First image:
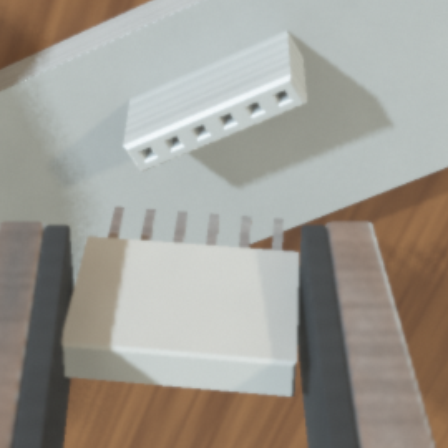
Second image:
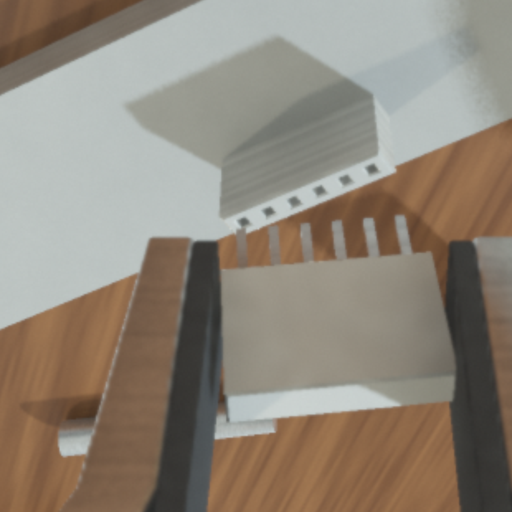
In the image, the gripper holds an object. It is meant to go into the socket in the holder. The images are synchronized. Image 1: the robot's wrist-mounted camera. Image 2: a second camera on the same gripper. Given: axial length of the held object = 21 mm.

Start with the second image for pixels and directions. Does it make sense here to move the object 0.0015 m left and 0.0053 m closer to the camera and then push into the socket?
No. That move goes the wrong way. Tilt the object's tail end 4° left, pivoting on its leading end. Roll it 29° counterclockwise, as seen from its tail end. Move the object 0.0015 m left and 0.0053 m farther from the camera. Then slide it straight in.

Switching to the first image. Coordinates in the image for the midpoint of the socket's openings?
x=214, y=126

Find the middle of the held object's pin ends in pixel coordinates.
x=198, y=216

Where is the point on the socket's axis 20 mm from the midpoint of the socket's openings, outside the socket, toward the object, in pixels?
x=210, y=249

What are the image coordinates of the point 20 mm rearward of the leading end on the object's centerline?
x=178, y=361

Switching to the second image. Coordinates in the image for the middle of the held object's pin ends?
x=320, y=225

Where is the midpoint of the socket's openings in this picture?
x=306, y=197

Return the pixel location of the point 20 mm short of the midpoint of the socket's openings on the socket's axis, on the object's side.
x=310, y=343

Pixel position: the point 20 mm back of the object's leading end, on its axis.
x=340, y=388

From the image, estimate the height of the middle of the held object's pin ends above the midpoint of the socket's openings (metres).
0.0090 m

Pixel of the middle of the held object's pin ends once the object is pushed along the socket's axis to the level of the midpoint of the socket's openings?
x=318, y=164

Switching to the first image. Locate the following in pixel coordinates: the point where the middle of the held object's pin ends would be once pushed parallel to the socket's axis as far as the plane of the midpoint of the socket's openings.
x=200, y=164
